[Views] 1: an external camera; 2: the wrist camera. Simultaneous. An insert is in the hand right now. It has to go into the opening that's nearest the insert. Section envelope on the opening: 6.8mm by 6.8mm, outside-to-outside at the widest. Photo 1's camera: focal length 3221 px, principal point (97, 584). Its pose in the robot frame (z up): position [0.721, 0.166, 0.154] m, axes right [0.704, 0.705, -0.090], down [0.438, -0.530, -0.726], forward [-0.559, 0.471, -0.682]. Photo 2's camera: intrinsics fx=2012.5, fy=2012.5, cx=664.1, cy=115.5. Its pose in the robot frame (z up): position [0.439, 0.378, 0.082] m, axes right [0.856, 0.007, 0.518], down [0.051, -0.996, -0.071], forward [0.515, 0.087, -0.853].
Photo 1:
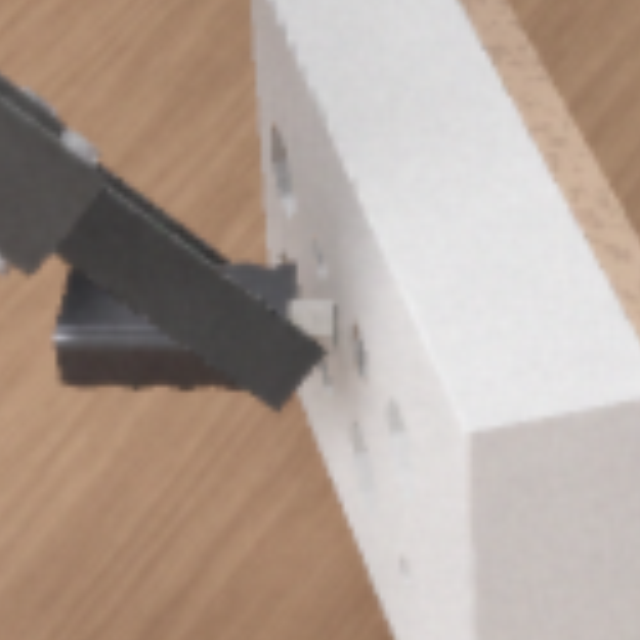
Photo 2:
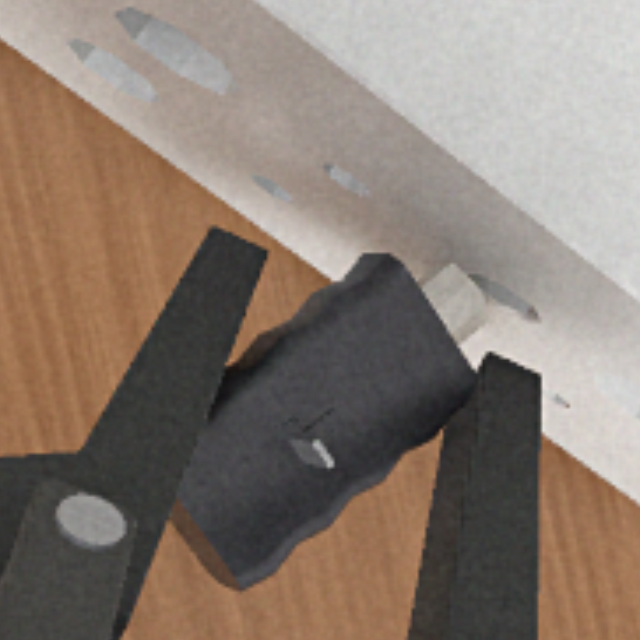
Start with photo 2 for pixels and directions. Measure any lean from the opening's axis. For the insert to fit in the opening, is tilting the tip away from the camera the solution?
No
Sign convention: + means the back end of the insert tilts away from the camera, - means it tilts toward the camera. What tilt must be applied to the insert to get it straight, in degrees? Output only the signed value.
+7
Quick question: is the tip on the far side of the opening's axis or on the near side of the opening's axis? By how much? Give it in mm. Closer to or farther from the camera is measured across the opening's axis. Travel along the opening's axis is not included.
Near side, 2 mm
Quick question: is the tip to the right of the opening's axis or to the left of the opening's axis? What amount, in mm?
Left, 3 mm
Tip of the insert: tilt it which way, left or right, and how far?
18° to the left
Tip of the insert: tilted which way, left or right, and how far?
18° to the right
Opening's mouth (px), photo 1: (358, 350)
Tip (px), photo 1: (334, 327)
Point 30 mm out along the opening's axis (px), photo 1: (105, 400)
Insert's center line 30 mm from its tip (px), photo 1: (81, 324)
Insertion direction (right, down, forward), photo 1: [0.98, -0.20, 0.08]
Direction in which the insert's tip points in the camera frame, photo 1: [0.99, 0.03, -0.17]
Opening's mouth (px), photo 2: (502, 298)
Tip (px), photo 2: (465, 290)
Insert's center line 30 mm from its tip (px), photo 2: (199, 506)
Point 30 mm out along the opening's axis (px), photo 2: (325, 589)
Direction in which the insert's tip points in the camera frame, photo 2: [0.69, -0.56, 0.46]
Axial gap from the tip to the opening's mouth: 2 mm
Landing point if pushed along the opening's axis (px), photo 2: (475, 274)
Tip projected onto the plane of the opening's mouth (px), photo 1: (349, 324)
